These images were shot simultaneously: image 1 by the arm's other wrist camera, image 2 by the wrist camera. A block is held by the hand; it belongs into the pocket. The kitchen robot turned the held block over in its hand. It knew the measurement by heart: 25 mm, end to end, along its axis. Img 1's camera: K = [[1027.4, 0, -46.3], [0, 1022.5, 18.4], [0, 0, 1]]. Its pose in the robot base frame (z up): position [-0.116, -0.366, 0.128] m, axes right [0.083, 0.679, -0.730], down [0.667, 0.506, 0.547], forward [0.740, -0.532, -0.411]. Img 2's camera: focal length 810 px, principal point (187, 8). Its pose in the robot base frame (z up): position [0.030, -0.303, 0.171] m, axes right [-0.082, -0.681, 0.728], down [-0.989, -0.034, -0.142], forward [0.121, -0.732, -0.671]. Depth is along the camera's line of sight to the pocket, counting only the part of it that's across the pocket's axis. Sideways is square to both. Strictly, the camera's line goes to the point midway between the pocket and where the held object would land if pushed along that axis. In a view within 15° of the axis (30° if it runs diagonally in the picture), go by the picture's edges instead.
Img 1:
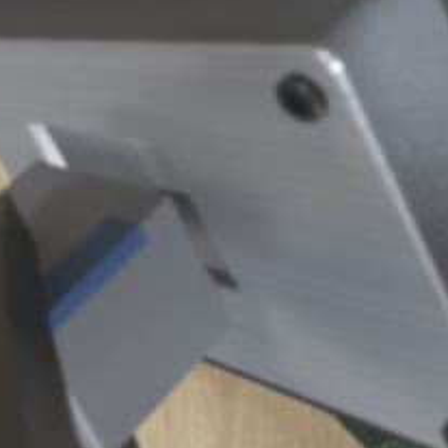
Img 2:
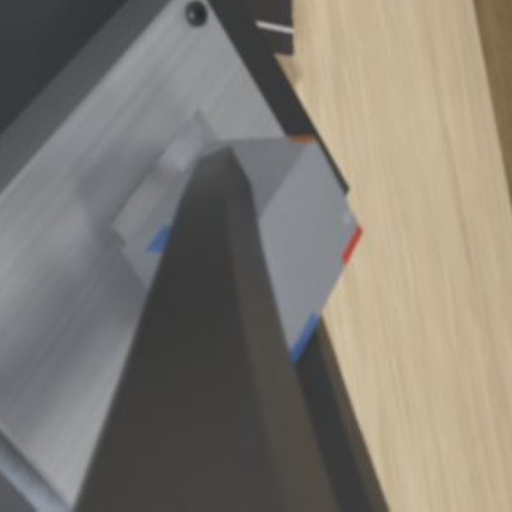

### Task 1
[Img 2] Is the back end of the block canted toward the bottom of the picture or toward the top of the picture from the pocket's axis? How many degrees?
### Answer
0°
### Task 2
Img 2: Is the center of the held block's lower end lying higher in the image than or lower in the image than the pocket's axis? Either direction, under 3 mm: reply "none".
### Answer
Lower
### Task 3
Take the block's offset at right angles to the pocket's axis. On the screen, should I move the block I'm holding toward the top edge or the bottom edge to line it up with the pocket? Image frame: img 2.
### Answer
top
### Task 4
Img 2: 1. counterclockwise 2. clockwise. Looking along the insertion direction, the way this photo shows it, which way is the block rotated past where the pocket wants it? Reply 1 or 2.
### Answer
2
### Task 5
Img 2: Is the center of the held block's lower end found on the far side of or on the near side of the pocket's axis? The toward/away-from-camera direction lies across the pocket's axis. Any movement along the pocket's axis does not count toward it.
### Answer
Near side
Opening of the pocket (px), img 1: (126, 201)
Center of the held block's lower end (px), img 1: (131, 234)
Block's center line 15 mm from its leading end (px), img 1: (54, 308)
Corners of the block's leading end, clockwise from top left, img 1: (43, 160), (170, 196), (231, 317), (100, 265)
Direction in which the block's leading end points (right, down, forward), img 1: [0.73, -0.55, 0.41]
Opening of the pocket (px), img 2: (188, 208)
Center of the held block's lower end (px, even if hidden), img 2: (191, 237)
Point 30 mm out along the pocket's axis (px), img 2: (324, 212)
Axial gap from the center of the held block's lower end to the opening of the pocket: 5 mm
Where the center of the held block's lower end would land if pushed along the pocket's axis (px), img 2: (169, 235)
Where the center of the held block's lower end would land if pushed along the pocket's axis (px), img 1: (157, 209)
